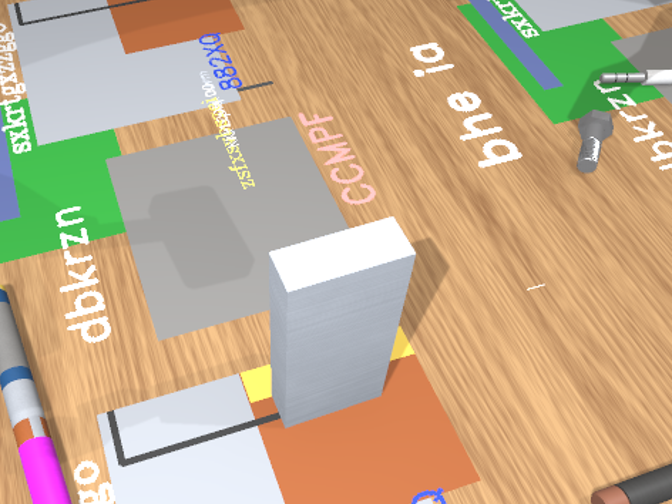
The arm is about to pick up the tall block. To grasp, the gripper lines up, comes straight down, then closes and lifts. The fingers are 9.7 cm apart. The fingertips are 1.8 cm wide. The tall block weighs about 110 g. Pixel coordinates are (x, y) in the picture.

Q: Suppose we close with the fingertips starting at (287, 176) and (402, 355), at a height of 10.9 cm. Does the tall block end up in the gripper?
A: Yes.
